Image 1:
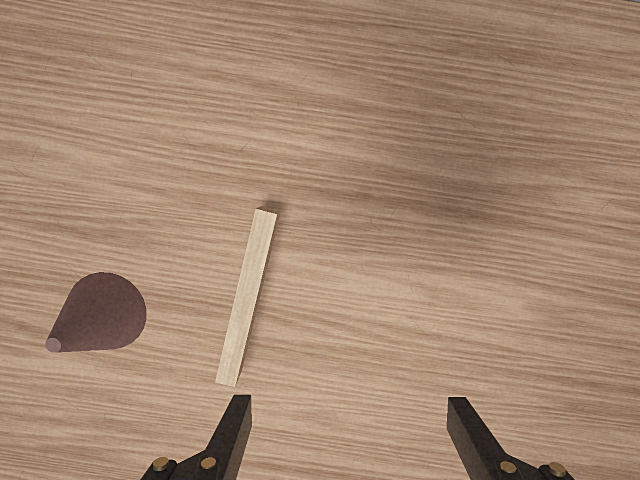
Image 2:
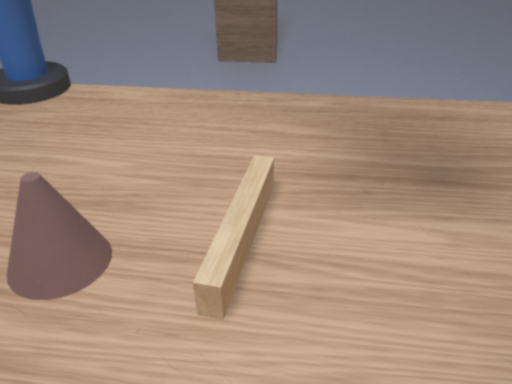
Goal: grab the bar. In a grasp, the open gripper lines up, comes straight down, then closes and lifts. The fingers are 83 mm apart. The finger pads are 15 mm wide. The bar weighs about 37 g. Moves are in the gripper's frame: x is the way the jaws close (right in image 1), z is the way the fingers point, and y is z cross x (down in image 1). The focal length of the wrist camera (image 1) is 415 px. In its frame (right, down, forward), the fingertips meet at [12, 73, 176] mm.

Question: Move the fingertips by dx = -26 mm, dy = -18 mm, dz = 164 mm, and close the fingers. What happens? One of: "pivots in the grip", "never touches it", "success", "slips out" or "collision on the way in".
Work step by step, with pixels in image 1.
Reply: Open fingertips: [255, 275] and [358, 275]
Their height above the table: 2 mm
Way in: a finger hits the bar at [241, 293].
Answer: collision on the way in

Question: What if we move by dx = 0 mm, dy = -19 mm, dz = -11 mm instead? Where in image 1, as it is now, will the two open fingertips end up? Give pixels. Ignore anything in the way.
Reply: [245, 383] and [458, 385]

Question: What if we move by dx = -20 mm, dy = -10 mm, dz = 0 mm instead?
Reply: [204, 389] and [401, 391]
